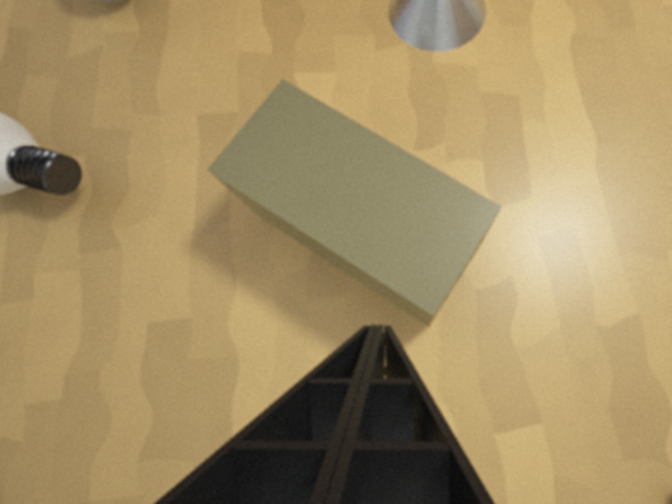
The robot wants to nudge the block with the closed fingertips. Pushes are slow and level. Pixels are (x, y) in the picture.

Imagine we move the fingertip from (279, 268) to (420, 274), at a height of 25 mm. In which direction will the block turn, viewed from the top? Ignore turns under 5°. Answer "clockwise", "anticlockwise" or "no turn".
anticlockwise
